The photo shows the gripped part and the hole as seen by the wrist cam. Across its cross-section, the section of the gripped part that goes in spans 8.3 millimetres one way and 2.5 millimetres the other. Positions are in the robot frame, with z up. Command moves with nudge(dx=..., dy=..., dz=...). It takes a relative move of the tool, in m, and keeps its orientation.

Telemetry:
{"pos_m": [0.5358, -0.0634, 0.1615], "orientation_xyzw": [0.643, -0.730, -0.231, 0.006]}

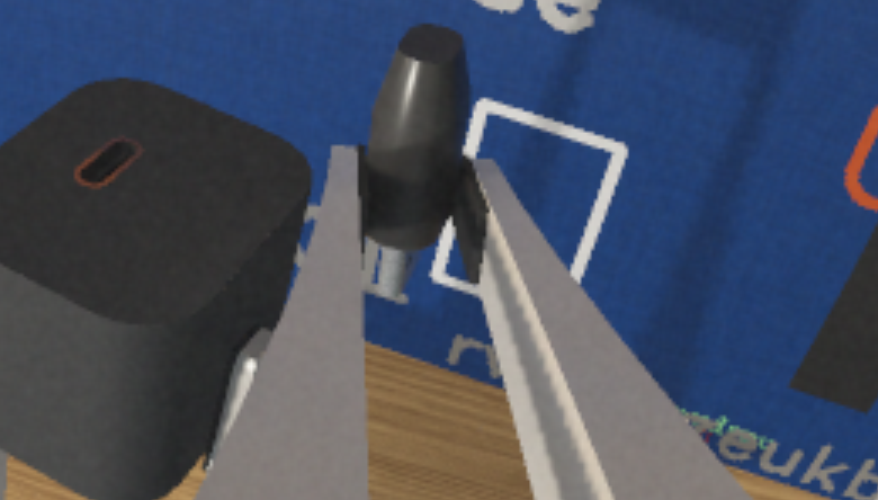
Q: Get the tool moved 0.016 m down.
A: nudge(dx=0.0000, dy=0.0000, dz=-0.0160)
